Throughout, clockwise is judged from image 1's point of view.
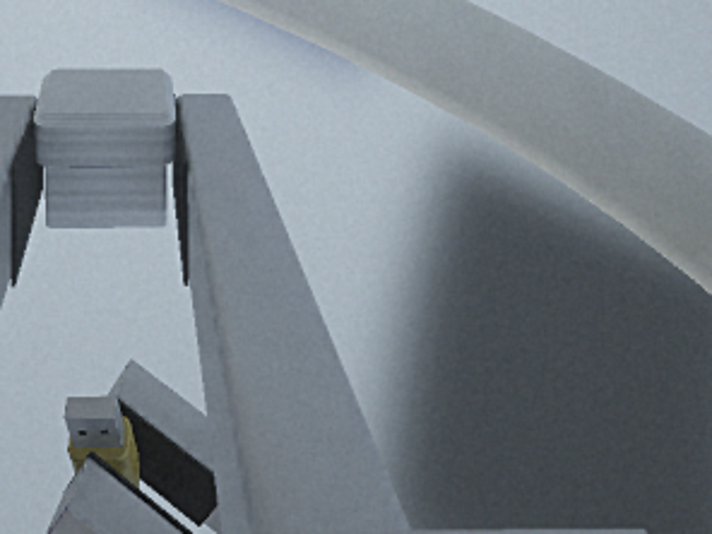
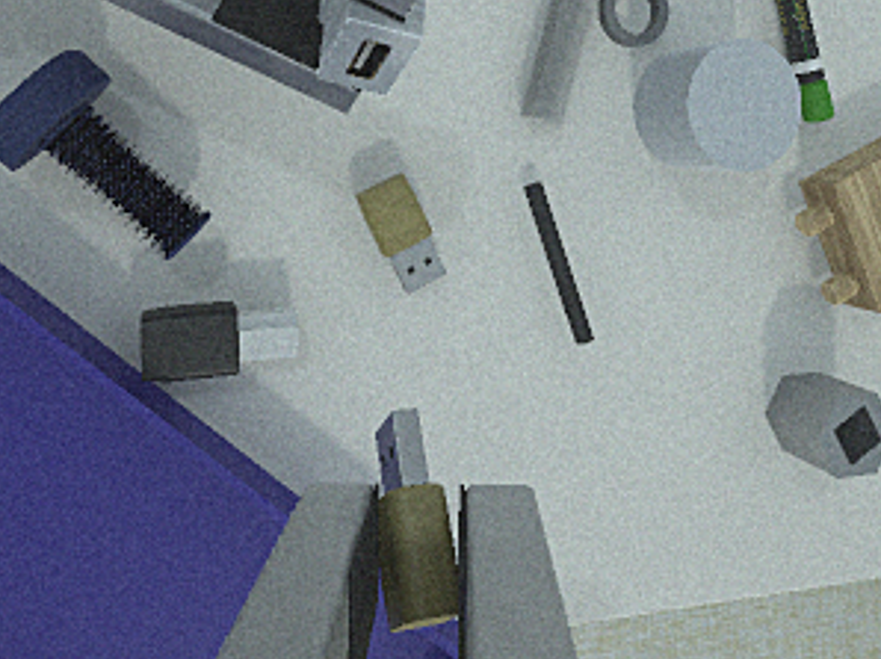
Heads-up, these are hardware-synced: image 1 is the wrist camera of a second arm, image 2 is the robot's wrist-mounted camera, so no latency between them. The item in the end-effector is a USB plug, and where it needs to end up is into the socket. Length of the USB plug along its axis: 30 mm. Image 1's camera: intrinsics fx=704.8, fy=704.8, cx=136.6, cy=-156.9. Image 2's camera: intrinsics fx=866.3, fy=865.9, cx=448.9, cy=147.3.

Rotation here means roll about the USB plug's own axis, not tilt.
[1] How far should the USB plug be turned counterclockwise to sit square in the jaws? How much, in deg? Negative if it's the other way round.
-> -17
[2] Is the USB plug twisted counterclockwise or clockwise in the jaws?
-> Counterclockwise
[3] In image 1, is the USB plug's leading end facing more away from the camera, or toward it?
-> Toward
